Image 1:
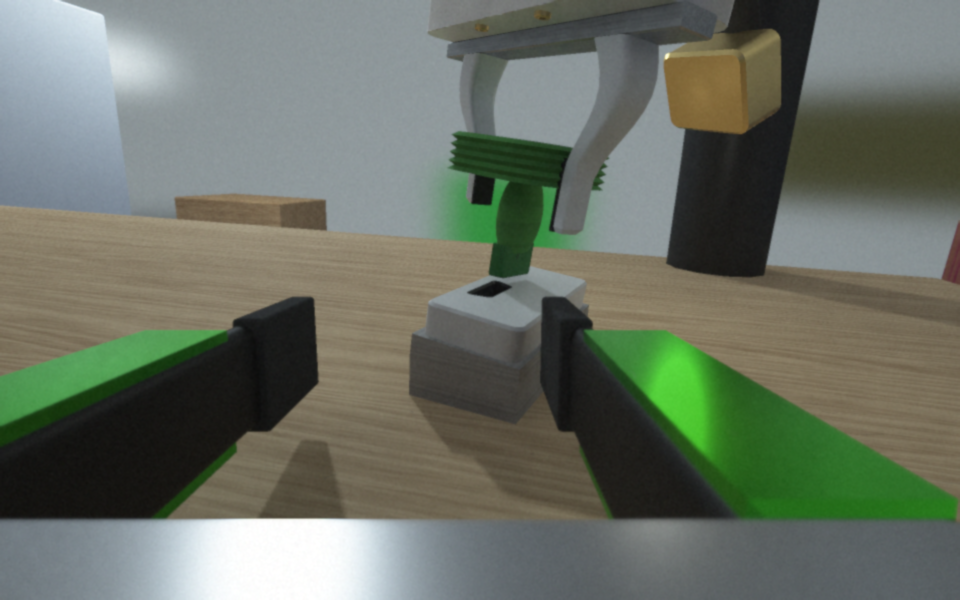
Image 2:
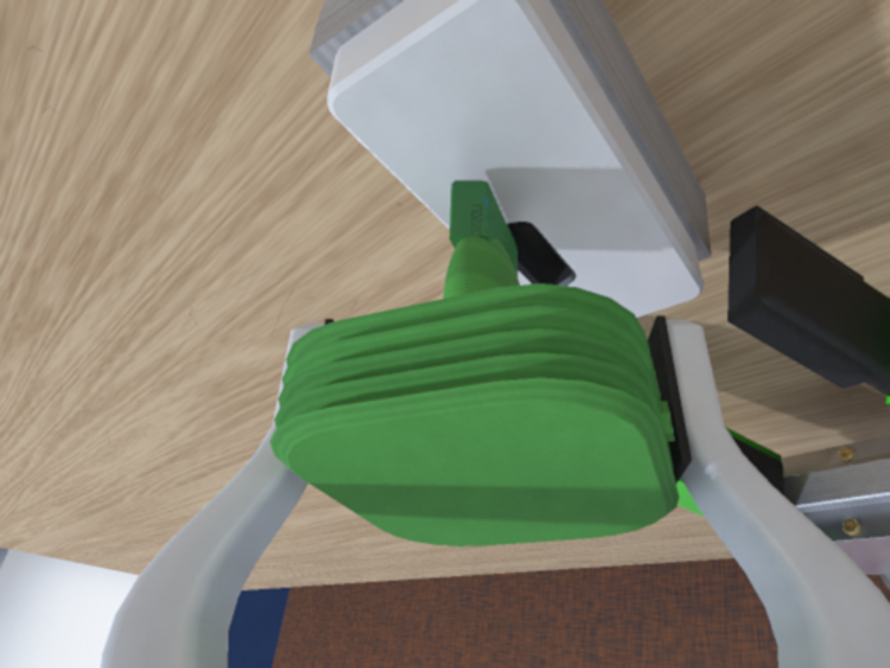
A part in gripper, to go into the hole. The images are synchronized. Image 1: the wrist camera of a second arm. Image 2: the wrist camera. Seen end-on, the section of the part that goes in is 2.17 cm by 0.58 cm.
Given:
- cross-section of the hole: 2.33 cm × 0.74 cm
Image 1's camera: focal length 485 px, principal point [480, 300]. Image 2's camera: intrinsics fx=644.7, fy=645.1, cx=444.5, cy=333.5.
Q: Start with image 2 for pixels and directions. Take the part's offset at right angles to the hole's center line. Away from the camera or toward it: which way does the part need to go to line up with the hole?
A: away

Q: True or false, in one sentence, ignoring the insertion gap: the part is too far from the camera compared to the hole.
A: False, it is not too far from the camera.

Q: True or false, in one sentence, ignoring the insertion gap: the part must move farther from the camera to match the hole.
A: True, it must move farther from the camera.

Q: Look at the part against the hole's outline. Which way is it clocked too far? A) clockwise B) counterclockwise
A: A

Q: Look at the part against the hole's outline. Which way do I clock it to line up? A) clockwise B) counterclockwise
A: B

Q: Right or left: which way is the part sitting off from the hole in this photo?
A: left

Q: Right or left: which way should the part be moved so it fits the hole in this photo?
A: right

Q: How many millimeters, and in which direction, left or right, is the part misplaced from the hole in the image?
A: 8.5 mm, left
